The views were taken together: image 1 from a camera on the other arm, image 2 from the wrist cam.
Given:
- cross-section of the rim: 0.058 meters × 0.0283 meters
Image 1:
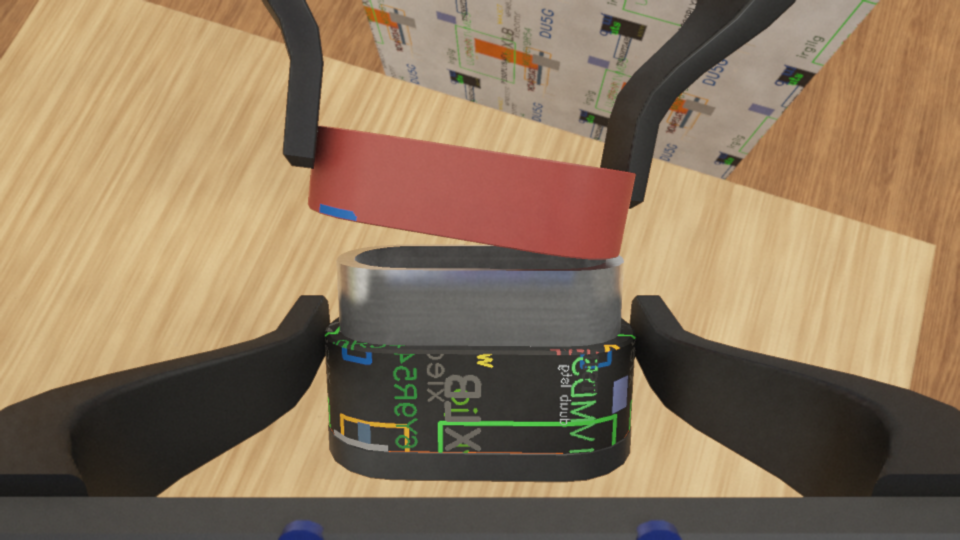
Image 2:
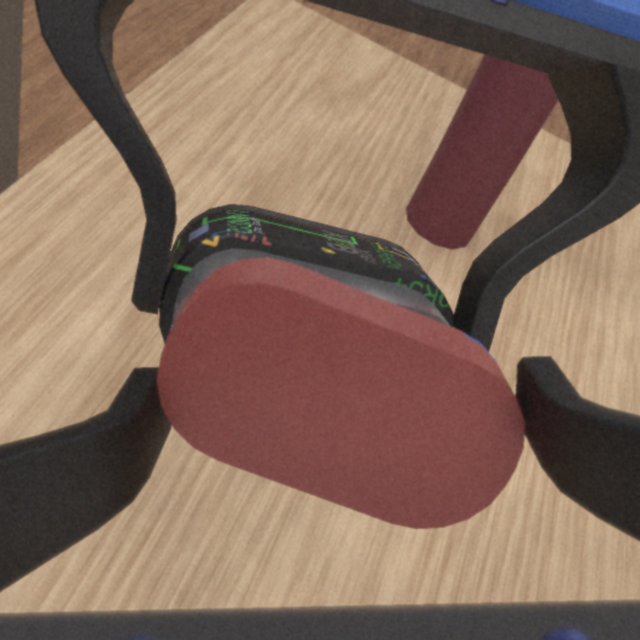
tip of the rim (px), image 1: (480, 256)
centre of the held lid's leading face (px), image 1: (463, 227)
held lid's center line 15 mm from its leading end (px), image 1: (474, 153)
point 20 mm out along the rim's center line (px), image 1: (480, 157)
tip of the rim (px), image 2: (320, 358)
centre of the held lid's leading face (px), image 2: (342, 375)
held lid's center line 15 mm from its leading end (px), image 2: (343, 411)
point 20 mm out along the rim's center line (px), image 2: (335, 407)
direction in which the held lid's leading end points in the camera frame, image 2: [0.01, -0.34, 0.94]
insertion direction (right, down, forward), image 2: [-0.13, -0.37, 0.92]
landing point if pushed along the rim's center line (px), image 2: (337, 362)
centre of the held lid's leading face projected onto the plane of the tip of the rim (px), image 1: (463, 256)
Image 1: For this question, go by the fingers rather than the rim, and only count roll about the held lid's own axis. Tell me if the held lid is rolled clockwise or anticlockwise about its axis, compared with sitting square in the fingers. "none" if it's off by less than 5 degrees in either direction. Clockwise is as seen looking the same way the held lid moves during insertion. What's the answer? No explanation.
clockwise
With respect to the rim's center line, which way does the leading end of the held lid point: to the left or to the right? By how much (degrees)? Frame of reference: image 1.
left, 8 degrees
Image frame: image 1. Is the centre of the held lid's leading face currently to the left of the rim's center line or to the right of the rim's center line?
left
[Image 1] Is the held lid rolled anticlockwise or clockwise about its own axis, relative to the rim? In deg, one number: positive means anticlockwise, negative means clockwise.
-7
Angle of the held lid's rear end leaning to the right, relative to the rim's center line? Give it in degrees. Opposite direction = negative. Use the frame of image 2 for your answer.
-7
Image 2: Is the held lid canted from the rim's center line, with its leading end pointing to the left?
no
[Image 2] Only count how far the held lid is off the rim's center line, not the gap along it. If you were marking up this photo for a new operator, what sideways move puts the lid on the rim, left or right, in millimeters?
Left, 3 mm
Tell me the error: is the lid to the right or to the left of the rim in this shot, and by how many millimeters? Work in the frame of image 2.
To the right, 3 millimeters
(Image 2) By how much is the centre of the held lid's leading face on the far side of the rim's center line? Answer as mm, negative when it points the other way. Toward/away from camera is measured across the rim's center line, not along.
2
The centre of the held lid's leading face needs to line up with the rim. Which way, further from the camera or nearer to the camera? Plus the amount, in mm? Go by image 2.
nearer, 2 mm
